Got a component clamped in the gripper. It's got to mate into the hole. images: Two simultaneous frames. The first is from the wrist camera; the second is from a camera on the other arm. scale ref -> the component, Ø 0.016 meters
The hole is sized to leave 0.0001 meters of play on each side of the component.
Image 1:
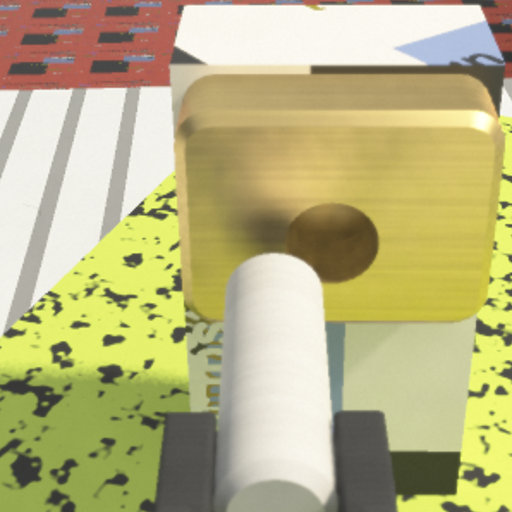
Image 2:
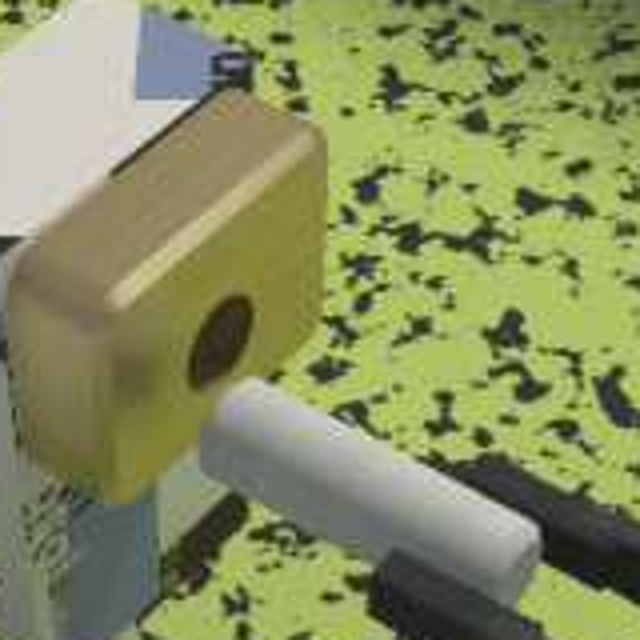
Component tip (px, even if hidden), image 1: (273, 288)
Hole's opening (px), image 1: (331, 244)
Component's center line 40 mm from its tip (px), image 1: (275, 455)
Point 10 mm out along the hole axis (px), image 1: (333, 276)
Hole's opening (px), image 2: (220, 344)
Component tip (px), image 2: (223, 422)
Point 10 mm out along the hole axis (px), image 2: (273, 372)
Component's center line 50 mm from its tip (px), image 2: (512, 577)
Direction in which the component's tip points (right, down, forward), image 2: [-0.79, -0.49, 0.37]
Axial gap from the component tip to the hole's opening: 8.3 mm
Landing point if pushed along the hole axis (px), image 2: (179, 398)
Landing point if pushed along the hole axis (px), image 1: (274, 261)
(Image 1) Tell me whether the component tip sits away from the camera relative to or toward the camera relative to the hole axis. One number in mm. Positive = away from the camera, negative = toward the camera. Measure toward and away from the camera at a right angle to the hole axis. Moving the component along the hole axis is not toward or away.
3.4
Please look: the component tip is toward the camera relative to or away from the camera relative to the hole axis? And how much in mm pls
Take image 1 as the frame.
Away, 3.4 mm
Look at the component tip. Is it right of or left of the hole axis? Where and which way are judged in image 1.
Left
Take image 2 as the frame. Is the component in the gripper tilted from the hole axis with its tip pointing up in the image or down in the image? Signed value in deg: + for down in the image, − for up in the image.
1
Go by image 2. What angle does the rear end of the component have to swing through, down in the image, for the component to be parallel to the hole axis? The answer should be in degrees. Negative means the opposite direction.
1
